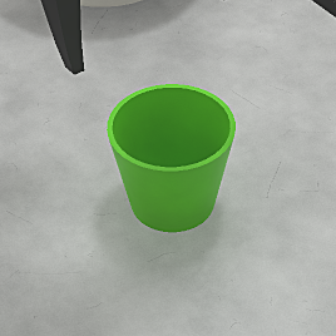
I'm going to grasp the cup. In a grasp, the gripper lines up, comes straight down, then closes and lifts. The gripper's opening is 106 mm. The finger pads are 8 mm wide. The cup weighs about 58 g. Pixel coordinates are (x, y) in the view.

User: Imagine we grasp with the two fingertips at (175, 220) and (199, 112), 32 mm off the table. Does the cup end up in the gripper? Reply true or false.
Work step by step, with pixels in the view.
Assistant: Way in: clear.
The fingers overlap it by 40 mm from their tips.
Width at the pads: 80 mm
Once gripped, the pads press on it head-on.
Weight: about 58 g
Center of mass: (172, 168), 10 mm horizontally from the middle of where it's gripped
The pads can hold that.
Answer: true
